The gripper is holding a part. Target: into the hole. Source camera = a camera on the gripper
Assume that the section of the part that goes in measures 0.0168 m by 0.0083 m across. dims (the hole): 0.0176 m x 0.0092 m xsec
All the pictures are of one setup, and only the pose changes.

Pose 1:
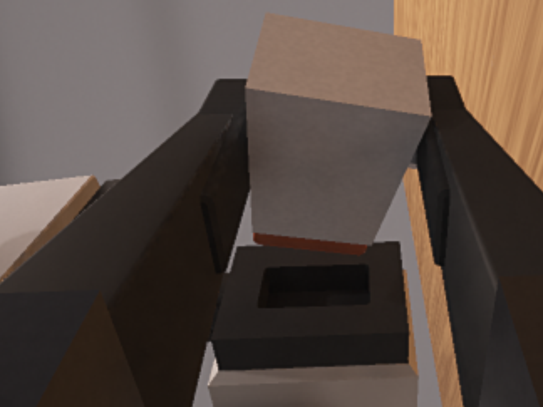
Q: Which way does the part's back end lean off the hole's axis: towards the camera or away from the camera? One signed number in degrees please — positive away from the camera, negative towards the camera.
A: -14
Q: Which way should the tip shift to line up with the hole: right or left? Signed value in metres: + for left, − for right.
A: 0.000

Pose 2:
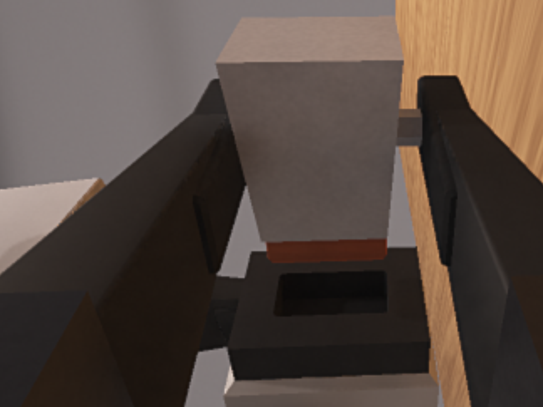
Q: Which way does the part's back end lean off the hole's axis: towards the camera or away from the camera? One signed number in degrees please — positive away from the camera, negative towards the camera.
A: 0
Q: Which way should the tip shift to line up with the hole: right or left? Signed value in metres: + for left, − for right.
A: 0.000

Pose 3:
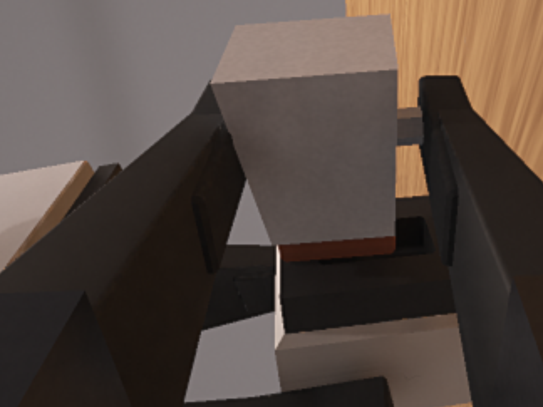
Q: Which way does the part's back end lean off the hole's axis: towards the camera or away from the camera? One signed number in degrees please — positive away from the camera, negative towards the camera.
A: -5
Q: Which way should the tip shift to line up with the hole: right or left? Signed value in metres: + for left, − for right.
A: -0.005

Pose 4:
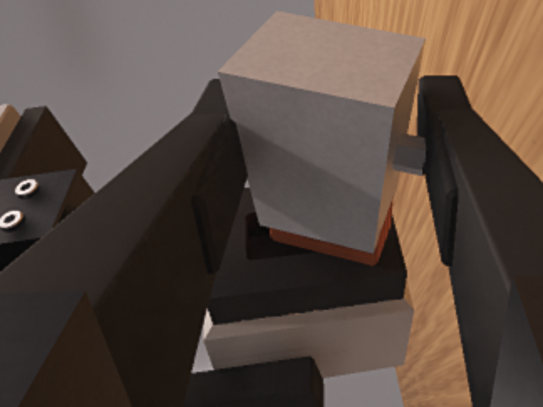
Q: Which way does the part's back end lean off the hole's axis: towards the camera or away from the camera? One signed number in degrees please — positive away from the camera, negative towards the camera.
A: 3
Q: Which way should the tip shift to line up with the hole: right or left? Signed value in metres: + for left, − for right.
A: 0.004

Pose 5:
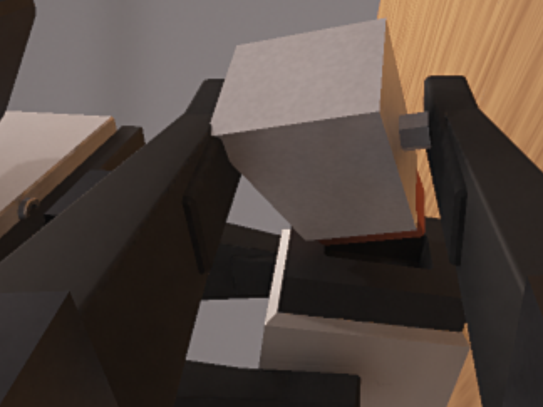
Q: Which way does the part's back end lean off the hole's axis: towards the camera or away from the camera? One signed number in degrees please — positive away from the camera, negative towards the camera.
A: -27
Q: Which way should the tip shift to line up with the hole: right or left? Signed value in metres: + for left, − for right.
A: -0.002
